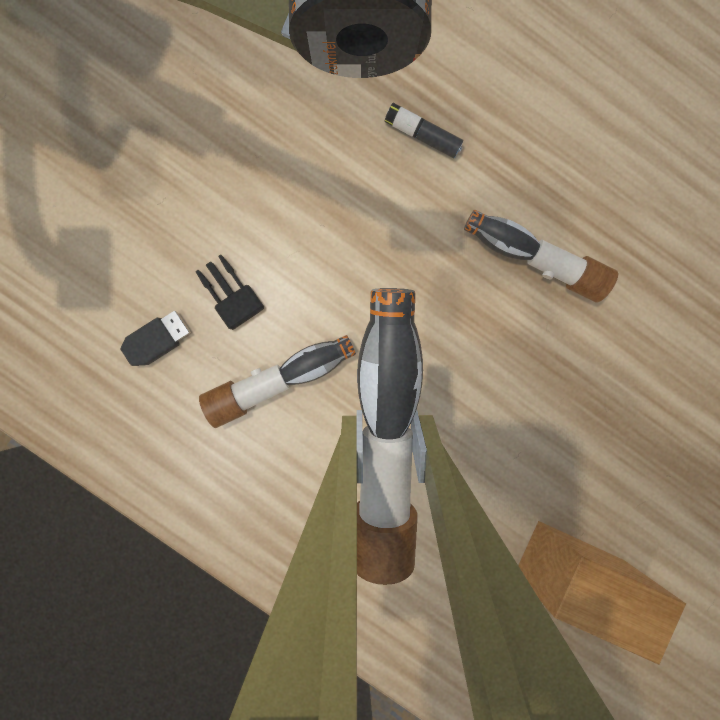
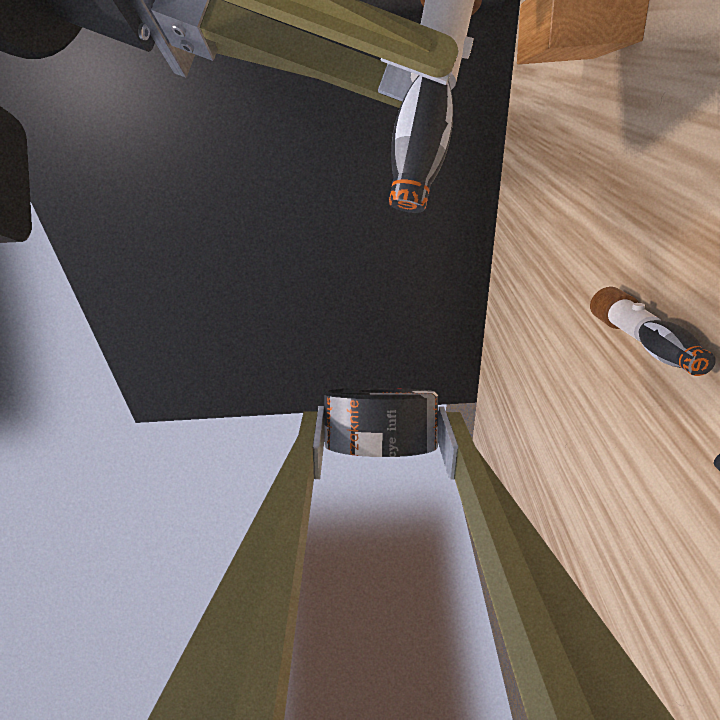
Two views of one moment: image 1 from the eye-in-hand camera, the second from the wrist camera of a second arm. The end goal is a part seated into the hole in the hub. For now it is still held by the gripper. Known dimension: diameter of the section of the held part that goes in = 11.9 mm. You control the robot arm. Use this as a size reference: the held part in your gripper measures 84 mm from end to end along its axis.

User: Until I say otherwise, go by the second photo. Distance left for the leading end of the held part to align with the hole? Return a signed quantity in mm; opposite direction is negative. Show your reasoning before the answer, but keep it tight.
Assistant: Tip at (406, 206), hole at (379, 391)
Gap along the axis ≈ 57.7 mm
Pushed straight in, it lands at (405, 389)
Its miss has a component of 26.6 px right
Scale that way ≈ 3.27 px/mm
Offset = 26.6 / 3.27 = 8.1 mm
So: 8.1
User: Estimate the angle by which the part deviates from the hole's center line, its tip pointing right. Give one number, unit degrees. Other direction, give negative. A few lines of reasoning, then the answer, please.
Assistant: Tip at (406, 206)
50 mm back along its center line: (439, 49)
If it were straight, that would be at (407, 47)
The difference has a component of 31.9 px right
At about 3.21 px/mm, that's 31.9 / 3.21 = 9.9 mm
Its back end leans asin(9.9 / 50) = 11° that way, so its tip points left
So: -11
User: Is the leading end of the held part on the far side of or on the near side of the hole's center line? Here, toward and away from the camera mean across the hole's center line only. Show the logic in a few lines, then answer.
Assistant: The second photo: tip at (406, 206), hole at (379, 391)
The first photo: tip at (393, 290), hole at (362, 40)
Let g be the gap along the axis, d the offset away from the second photo's camera, and s the offset to the right in the second photo
s ≈ 8.1 mm
In the second photo it looks 58.2 mm out along the axis: 1.0 g + 0.07 d = 58.2
In the first photo it looks 8.4 mm across the axis (right is positive): 1.0 d - 0.09 s = 8.4
Solving: g = 57.6 mm, d = 9.1 mm
So: far side
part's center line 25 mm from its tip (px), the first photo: (389, 381)
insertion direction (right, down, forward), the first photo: [0.00, -1.00, -0.06]
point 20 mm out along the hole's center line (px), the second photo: (379, 323)
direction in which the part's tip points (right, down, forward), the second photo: [-0.20, 0.98, 0.02]
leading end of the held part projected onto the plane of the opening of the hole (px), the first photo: (394, 62)
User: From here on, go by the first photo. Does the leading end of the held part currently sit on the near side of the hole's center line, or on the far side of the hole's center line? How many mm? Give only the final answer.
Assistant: 9.2 mm to the far side
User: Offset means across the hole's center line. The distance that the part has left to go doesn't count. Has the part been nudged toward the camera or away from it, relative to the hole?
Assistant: Away from it
